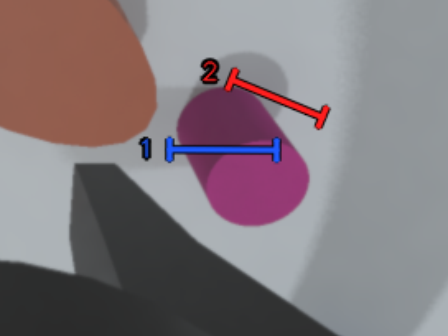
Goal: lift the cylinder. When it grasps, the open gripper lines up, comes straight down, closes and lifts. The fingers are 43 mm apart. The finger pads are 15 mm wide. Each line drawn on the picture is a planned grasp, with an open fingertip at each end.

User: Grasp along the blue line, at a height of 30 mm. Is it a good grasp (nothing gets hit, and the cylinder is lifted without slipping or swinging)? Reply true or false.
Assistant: false
